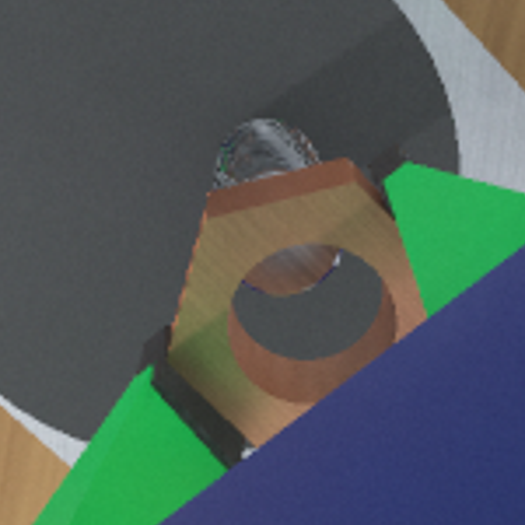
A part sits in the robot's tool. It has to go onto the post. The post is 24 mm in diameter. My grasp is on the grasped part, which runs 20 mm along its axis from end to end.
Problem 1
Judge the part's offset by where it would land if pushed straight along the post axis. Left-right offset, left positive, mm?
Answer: -2.6 mm
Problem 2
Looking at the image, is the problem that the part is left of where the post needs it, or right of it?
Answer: It's right of it.
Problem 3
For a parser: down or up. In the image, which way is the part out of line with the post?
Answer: down
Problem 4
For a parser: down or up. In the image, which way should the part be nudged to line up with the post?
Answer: up
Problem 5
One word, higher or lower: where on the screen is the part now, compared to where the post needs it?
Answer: lower
